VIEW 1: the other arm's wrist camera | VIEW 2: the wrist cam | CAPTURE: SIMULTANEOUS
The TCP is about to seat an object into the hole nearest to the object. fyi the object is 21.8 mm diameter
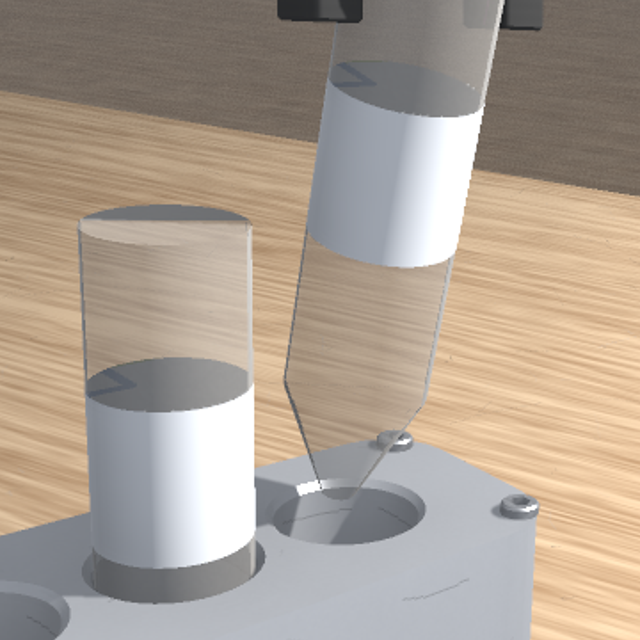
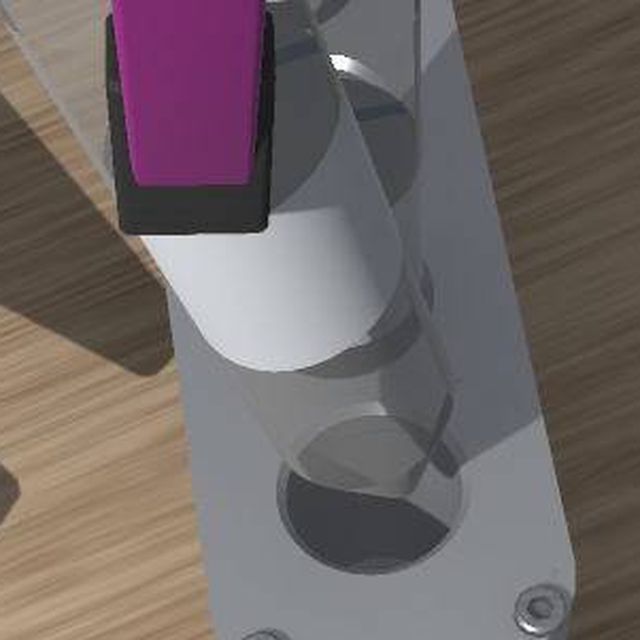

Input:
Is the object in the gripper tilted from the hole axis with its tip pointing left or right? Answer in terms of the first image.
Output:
Left
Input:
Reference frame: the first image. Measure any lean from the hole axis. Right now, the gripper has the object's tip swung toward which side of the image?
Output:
Left
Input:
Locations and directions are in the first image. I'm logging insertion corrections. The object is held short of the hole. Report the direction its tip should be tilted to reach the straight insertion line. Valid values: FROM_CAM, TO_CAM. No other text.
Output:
TO_CAM
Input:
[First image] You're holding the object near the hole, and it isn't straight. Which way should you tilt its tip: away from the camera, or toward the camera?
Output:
toward
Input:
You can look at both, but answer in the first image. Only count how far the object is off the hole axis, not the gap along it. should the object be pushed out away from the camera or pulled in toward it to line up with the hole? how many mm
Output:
pulled in toward the camera, 3 mm
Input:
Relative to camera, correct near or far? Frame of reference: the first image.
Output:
Near
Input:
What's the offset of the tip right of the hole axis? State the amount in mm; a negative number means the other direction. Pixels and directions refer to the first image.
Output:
-1
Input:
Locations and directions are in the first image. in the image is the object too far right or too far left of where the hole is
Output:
too far left
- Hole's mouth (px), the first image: [346, 509]
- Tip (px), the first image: [338, 490]
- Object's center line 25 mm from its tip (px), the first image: [361, 356]
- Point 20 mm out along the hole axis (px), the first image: [348, 393]
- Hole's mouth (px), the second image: [373, 487]
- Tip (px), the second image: [399, 478]
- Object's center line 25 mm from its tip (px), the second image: [348, 378]
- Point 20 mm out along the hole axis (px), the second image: [367, 400]
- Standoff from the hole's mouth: 2 mm
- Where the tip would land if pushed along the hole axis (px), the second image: [399, 486]
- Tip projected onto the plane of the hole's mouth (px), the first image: [338, 502]
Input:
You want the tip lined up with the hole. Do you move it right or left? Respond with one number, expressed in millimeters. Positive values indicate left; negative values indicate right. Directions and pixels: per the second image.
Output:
3
